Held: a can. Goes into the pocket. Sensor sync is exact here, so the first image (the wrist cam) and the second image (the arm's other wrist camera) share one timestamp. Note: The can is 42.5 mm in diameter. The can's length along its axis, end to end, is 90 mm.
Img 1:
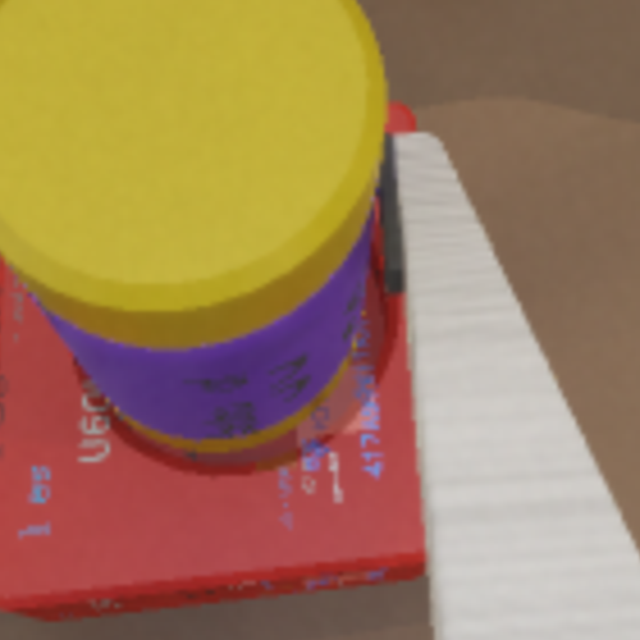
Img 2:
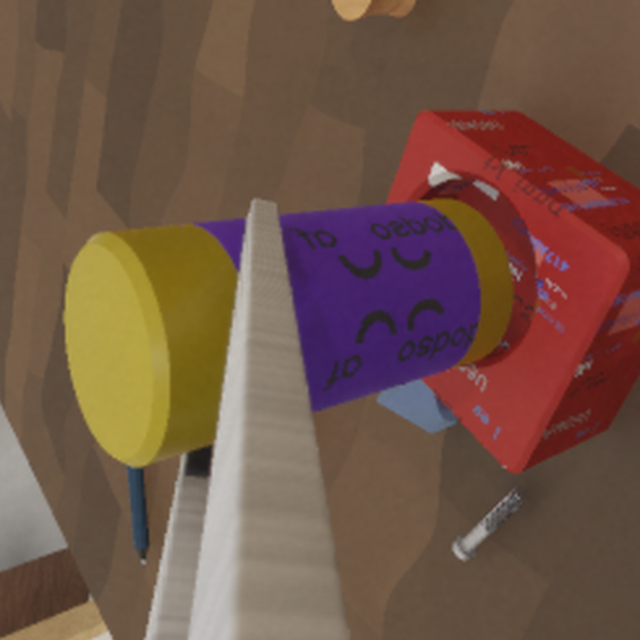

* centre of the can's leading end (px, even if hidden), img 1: [224, 311]
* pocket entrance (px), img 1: [237, 304]
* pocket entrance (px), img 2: [458, 269]
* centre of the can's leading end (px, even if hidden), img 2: [453, 280]
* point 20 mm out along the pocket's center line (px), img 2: [402, 280]
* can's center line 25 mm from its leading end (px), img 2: [380, 295]
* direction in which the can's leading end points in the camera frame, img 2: [0.73, -0.08, 0.68]
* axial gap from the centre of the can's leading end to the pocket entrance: 2.5 mm
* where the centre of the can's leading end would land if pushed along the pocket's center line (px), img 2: [460, 278]
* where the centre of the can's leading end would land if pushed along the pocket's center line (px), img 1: [225, 315]
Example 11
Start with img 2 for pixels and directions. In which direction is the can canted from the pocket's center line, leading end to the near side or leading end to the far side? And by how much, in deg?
0°
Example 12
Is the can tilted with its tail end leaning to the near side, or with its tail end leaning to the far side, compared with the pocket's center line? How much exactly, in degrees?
0°
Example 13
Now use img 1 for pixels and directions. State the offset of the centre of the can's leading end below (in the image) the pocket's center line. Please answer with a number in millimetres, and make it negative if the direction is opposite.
1.8
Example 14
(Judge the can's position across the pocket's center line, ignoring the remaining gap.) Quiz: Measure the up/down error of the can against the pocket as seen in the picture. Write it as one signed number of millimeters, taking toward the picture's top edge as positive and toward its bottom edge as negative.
-1.8 mm
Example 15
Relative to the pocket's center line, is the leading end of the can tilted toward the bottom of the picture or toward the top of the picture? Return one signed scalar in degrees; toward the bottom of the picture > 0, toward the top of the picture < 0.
0
